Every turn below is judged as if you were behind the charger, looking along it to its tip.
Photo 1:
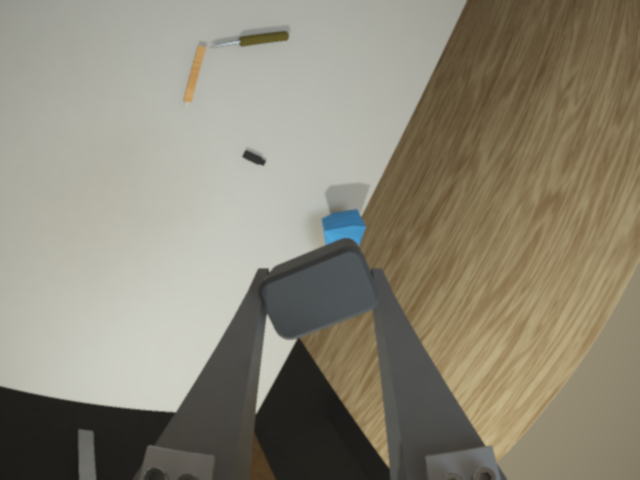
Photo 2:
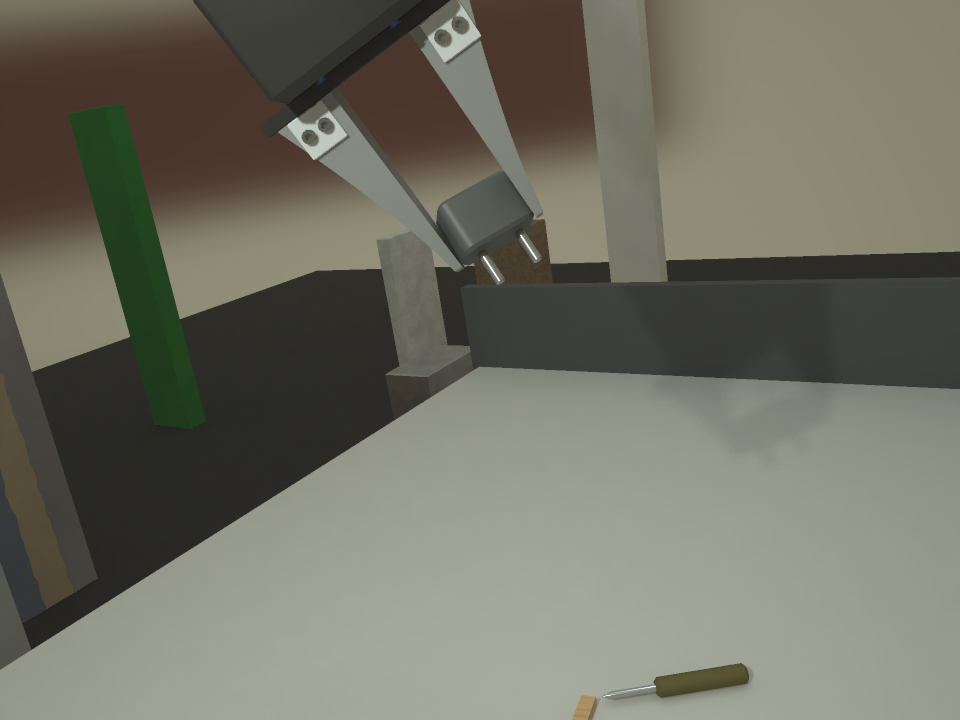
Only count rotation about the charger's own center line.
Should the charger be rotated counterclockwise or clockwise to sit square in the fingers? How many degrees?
clockwise, 23 degrees
